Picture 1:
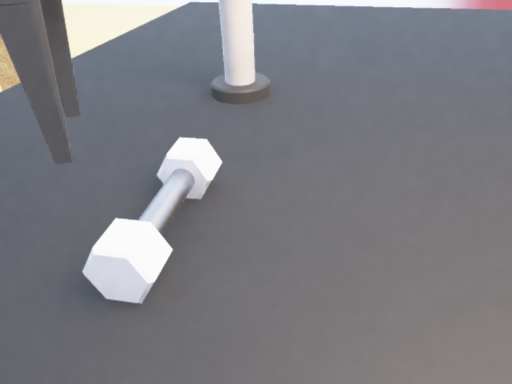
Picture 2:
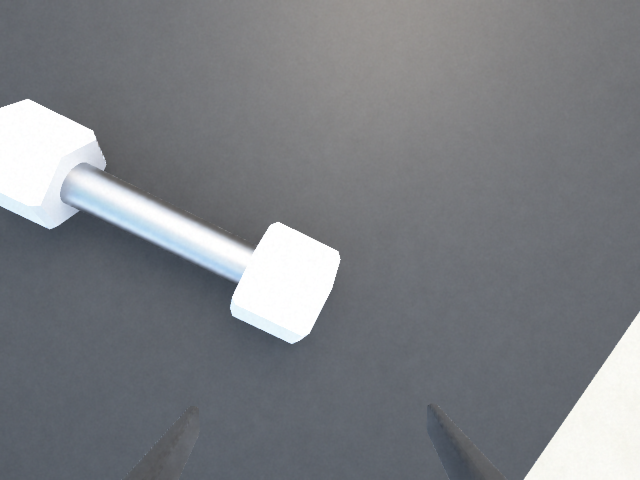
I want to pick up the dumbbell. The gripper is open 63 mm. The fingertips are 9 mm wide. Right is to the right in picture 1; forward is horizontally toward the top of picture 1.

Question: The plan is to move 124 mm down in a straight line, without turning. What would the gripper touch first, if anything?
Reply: The dumbbell
